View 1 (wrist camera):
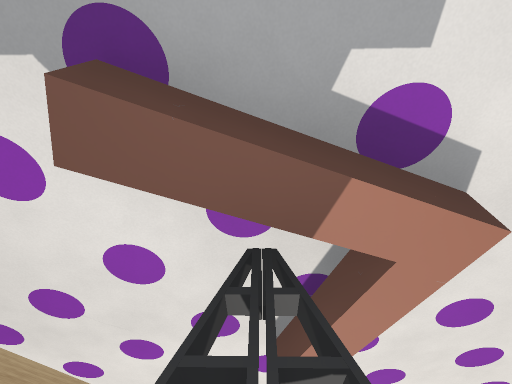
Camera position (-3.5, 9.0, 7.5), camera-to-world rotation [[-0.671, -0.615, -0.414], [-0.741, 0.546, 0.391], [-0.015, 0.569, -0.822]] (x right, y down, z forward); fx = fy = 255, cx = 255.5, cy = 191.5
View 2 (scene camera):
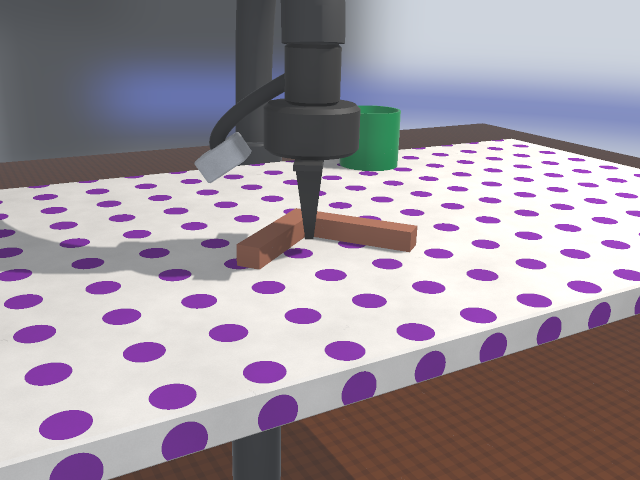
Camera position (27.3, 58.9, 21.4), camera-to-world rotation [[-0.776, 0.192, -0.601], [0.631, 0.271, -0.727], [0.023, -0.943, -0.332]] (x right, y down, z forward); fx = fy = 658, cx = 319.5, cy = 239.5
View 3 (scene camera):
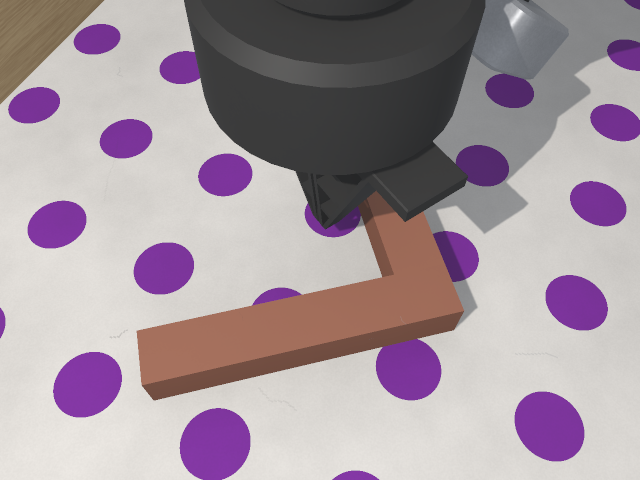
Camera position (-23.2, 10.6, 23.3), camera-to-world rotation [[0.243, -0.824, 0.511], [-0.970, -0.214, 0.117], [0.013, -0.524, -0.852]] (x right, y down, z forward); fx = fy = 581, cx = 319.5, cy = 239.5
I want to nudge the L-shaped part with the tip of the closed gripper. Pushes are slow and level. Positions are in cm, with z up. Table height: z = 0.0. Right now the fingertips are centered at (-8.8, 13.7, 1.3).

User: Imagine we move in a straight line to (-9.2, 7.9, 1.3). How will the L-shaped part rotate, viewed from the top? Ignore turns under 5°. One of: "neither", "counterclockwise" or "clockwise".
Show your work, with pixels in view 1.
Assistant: The push goes from (261, 255) to (431, 167).
In view 1, it goes mostly right.
The center of mass is at (318, 261). Projected to the push's height, it's at (320, 268).
The push's line passes above the center of mass.
Pushing right, above the center of mass, turns it clockwise.
Answer: clockwise

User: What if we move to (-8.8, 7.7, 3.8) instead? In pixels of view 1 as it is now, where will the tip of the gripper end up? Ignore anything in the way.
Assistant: (507, 212)

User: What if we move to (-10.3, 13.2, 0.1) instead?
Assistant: (295, 246)

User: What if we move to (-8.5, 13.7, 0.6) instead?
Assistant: (256, 237)

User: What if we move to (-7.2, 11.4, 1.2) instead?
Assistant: (283, 189)
